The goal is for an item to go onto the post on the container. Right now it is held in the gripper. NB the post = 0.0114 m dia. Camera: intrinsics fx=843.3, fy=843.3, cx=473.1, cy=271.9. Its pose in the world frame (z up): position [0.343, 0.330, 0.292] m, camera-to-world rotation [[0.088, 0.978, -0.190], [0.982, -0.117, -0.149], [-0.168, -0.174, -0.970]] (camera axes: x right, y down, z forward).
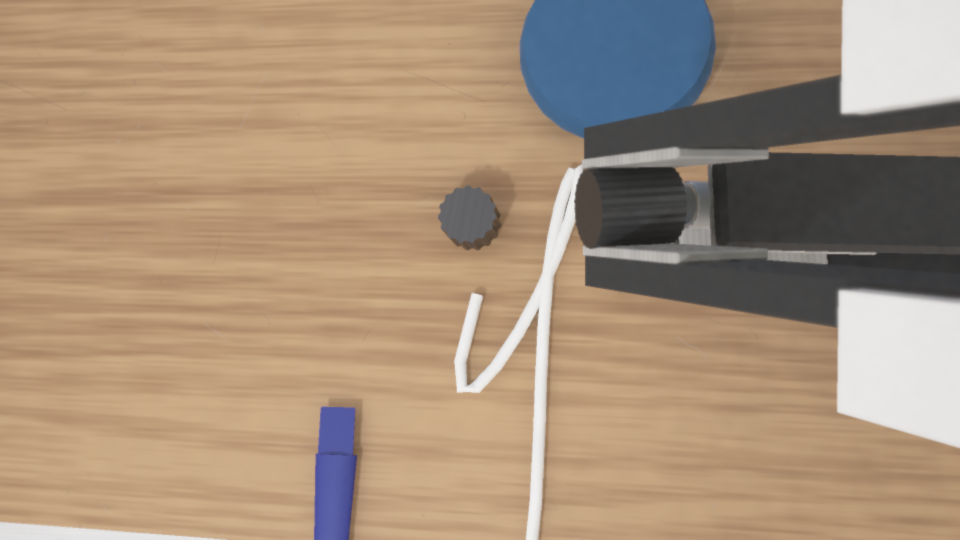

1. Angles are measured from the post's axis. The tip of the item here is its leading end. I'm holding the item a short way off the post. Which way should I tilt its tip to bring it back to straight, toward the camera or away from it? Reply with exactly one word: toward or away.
away

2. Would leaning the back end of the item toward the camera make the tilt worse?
No

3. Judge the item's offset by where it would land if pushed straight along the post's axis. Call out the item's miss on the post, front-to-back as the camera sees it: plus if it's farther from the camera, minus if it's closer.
-4.9 mm

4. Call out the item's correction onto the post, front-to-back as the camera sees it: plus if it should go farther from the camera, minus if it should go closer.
+4.9 mm

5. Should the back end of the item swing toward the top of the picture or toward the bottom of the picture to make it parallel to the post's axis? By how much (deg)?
4 degrees up

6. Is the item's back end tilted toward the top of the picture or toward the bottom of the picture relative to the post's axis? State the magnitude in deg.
4 degrees down

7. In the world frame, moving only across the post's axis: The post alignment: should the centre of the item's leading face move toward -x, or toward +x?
-x

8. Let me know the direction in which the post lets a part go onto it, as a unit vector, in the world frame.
[0.00, 0.87, -0.49]

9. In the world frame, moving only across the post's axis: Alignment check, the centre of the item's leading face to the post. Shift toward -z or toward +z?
-z

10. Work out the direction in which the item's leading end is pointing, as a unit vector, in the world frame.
[-0.03, 0.93, -0.36]

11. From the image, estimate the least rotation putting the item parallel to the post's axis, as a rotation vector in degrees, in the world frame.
[-8, -1, -1]
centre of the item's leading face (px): (668, 204)
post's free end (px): (684, 204)
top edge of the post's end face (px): (685, 180)
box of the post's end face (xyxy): [671, 181, 698, 228]
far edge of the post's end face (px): (671, 204)
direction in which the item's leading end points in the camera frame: [0.97, -0.07, 0.22]
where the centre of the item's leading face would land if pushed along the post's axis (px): (696, 204)
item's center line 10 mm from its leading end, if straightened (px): (631, 204)
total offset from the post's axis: 4.9 mm
